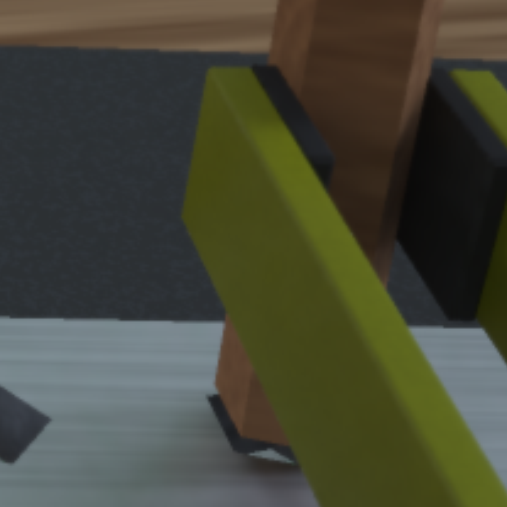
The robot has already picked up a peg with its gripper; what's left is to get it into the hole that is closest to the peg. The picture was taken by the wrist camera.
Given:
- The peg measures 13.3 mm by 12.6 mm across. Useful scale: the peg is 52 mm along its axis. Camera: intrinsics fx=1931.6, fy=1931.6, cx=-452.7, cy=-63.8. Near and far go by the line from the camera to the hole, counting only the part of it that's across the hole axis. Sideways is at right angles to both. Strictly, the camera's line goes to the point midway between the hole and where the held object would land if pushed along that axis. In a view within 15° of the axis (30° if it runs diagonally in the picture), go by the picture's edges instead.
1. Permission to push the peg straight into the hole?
Yes. It's lined up and straight, so slide it straight in.
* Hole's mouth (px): (283, 424)
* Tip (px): (287, 411)
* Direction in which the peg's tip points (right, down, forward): [-0.01, 0.93, 0.38]
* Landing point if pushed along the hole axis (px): (284, 423)
